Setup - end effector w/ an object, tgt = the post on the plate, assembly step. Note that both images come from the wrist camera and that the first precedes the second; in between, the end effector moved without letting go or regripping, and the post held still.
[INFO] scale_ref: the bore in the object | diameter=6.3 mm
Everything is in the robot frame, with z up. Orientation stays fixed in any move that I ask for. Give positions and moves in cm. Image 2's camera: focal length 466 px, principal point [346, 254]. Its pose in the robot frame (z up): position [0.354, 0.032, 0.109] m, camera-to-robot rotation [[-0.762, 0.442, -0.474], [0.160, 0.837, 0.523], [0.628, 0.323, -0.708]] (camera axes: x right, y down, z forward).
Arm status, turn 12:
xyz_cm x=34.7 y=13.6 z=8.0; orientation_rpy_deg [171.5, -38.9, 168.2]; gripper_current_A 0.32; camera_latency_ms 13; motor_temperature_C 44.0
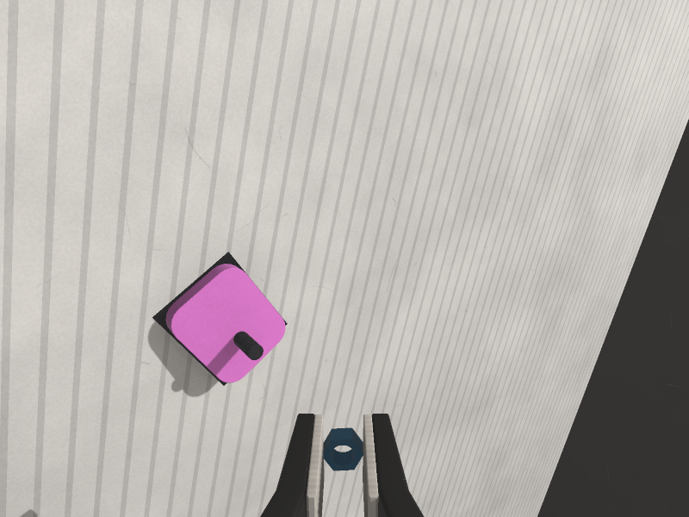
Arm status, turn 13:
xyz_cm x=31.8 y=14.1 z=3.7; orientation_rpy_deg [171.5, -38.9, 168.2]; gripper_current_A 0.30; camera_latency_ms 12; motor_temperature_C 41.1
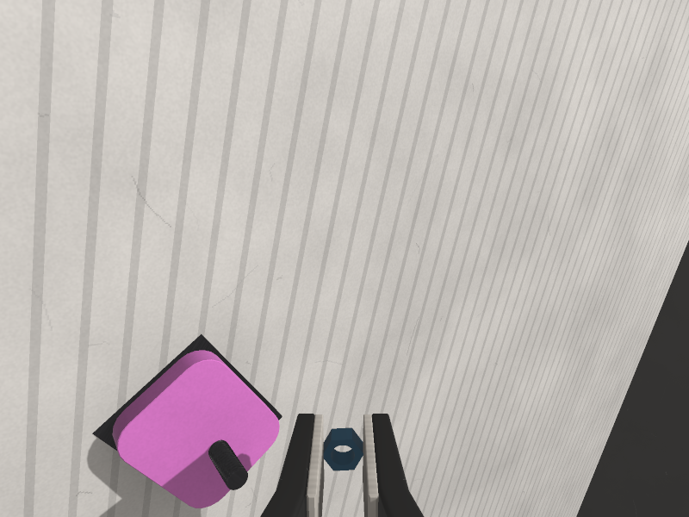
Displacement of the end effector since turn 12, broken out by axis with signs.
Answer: x=-2.9 y=0.5 z=-4.3

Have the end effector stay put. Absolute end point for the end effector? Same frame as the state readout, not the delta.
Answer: x=31.8 y=14.1 z=3.7
